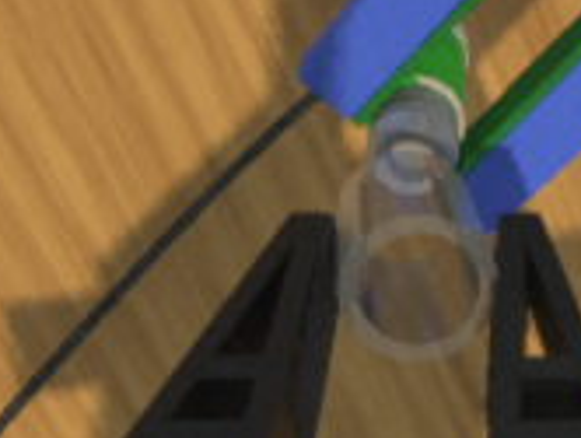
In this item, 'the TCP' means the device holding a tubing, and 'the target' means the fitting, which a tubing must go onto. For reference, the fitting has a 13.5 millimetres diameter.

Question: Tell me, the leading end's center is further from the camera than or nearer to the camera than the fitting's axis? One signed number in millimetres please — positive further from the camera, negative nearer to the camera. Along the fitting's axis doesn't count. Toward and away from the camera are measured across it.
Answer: +2
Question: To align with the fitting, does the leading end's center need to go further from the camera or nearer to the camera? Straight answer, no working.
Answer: nearer
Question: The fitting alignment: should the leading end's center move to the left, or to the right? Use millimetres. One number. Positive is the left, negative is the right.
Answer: 0
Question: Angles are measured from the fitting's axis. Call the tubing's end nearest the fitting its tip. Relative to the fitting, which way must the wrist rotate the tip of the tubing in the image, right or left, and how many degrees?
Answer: Right, 5.8 degrees
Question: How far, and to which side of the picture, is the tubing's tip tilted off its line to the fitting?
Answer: 5.8° to the left
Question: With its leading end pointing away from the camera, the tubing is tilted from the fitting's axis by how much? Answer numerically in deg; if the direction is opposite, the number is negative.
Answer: +8.3
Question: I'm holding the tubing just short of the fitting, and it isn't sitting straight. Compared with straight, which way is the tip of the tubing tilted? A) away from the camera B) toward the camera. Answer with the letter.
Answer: A
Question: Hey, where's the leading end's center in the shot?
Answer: [405, 214]
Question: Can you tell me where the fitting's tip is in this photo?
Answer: [411, 162]
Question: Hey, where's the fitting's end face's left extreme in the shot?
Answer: [374, 157]
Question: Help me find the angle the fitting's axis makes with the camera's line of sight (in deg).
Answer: 24.7 deg
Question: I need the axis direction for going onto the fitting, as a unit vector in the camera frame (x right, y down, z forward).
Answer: [-0.07, -0.50, 0.87]
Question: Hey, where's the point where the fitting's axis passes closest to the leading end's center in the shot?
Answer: [406, 201]
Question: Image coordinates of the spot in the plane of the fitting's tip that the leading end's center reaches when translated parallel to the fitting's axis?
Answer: [409, 174]
